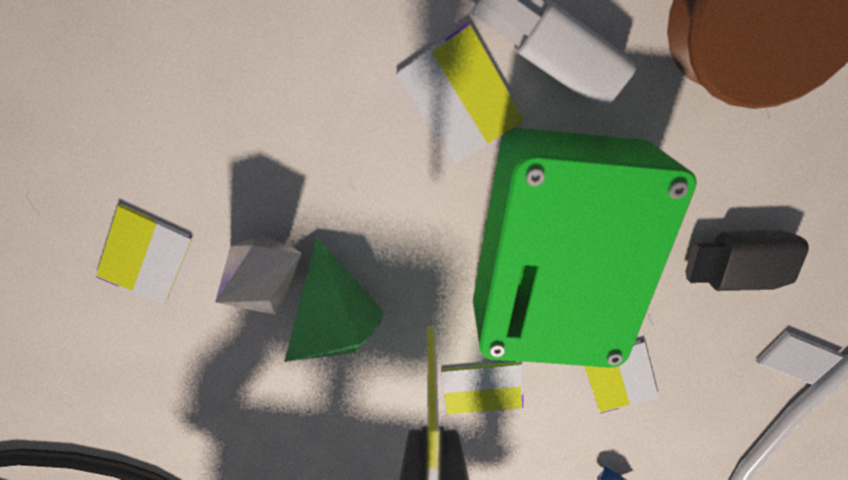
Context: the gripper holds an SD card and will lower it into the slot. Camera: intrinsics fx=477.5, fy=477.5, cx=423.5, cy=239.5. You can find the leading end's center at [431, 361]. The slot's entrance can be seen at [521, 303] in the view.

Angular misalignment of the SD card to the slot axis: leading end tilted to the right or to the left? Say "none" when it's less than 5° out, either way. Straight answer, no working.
none
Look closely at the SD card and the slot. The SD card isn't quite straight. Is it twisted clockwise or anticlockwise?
anticlockwise
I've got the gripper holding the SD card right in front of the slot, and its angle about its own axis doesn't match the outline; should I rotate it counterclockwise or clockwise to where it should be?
Rotate it 5.4° clockwise.
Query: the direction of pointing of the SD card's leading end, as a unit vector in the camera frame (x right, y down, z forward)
[0.00, -0.48, 0.88]
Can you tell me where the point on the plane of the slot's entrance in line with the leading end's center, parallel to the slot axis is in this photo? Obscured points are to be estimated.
[430, 312]
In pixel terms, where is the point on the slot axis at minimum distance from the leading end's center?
[536, 351]
